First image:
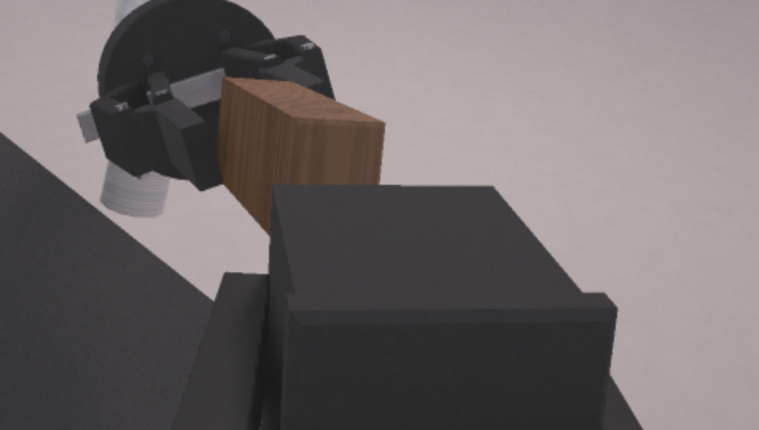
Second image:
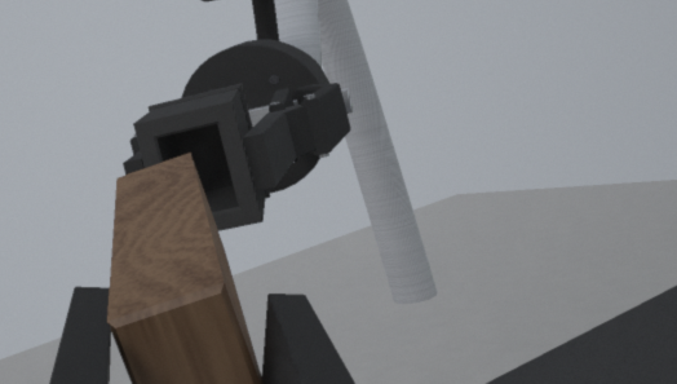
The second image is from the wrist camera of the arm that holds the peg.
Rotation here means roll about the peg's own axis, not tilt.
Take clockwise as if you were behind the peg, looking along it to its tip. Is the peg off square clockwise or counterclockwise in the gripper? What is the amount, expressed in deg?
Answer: counterclockwise, 21.8°
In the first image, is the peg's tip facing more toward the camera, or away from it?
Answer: toward
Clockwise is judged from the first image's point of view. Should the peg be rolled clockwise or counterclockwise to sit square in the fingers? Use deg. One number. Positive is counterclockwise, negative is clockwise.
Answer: +21.8
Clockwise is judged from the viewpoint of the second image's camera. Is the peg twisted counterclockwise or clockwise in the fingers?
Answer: counterclockwise
